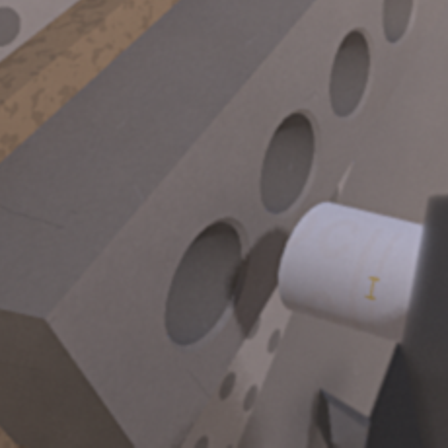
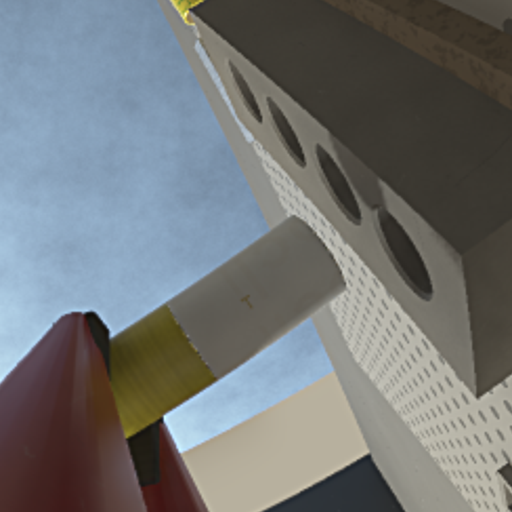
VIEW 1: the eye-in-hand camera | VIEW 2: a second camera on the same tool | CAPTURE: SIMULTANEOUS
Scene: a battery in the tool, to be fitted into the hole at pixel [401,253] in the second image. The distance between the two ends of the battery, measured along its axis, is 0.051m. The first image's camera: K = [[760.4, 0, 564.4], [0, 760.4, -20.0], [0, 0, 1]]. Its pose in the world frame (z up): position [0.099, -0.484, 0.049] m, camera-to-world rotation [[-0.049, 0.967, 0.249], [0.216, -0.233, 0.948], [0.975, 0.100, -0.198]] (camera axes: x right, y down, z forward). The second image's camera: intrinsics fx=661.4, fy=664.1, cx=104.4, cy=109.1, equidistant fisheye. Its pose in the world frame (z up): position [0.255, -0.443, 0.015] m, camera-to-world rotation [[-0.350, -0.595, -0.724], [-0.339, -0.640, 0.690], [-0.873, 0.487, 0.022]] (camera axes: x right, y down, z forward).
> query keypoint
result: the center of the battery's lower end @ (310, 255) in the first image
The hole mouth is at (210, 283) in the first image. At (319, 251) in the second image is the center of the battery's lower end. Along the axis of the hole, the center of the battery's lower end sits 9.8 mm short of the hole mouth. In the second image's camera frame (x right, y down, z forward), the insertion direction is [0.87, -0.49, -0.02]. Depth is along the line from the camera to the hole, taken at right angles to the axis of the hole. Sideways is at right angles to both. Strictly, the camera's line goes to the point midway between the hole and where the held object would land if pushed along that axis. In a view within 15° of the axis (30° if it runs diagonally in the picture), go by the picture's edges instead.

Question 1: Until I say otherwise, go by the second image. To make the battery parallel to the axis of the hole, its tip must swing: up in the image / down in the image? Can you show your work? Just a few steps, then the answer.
Tip at (319, 251)
30 mm back along its center line: (154, 365)
If it were straight, that would be at (145, 349)
The difference has a component of 19.0 px down in the image
At about 6.57 px/mm, that's 19.0 / 6.57 = 2.9 mm
Its back end leans asin(2.9 / 30) = 6° that way, so its tip points up in the image
Answer: Down
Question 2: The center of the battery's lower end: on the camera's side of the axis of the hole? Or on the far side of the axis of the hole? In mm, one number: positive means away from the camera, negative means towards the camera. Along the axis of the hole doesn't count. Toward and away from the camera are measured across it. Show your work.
The second image: tip at (319, 251), hole at (401, 253)
The first image: tip at (310, 255), hole at (210, 283)
Let g be the gap along the axis, d the offset away from the second image's camera, and s the offset downward in the second image
s ≈ -6.7 mm
In the second image it looks 10.4 mm out along the axis: 0.97 g + 0.25 d + 0.01 s = 10.4
In the first image it looks -5.8 mm across the axis (down is positive): -0.94 d + 0.33 s = -5.8
Solving: g = 9.8 mm, d = 3.8 mm
Answer: 3.8
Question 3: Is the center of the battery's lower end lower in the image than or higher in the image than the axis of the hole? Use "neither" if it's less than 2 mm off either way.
Higher
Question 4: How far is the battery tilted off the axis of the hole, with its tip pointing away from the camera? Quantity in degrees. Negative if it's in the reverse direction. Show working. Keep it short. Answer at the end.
Tip at (319, 251)
30 mm back along its center line: (154, 365)
If it were straight, that would be at (145, 349)
The difference has a component of 1.0 px towards the camera
At about 0.95 px/mm, that's 1.0 / 0.95 = 1.1 mm
Its back end leans asin(1.1 / 30) = 2° that way, so its tip points away from the camera
Answer: 2
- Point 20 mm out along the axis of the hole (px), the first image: (352, 311)
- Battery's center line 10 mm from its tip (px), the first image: (374, 272)
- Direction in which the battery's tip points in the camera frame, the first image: [-0.95, -0.12, 0.29]
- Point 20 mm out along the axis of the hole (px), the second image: (284, 324)
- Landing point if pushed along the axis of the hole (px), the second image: (373, 218)
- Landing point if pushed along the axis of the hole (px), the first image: (246, 243)
